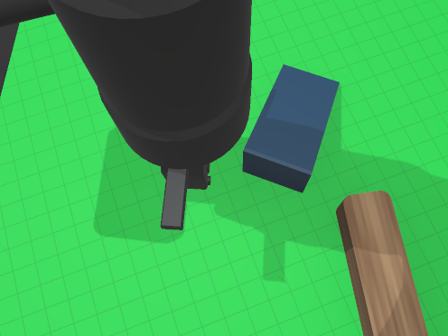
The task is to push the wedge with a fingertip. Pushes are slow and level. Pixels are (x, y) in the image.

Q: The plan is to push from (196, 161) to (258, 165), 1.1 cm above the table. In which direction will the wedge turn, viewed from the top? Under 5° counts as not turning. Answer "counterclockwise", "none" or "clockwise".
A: counterclockwise
